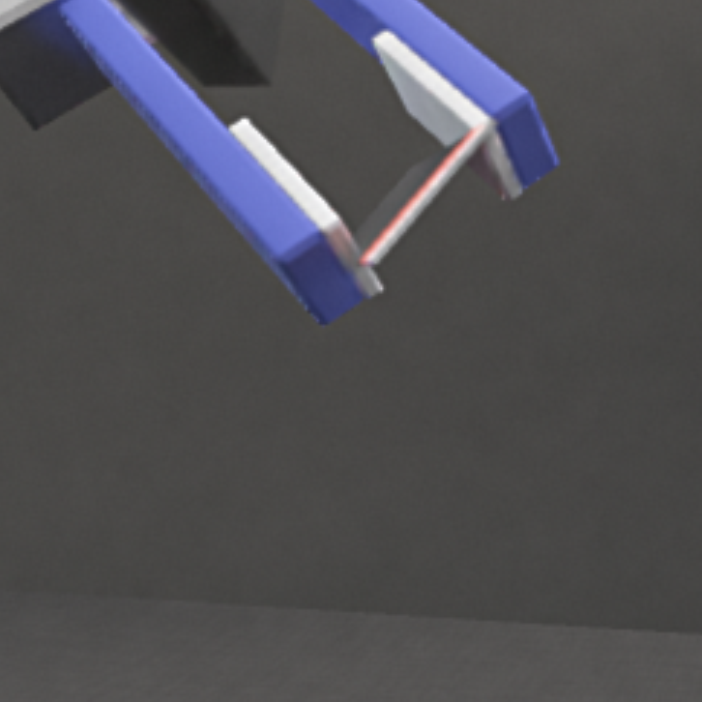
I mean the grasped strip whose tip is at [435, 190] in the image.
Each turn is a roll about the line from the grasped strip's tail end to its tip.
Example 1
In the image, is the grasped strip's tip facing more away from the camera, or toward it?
Toward

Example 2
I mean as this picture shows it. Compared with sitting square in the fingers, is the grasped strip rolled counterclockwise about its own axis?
Yes

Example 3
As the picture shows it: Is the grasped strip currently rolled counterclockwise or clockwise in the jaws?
Counterclockwise

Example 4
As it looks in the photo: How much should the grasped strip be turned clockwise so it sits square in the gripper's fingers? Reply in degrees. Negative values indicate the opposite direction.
15

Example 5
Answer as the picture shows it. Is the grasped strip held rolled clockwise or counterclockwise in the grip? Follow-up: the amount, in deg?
Counterclockwise, 15°
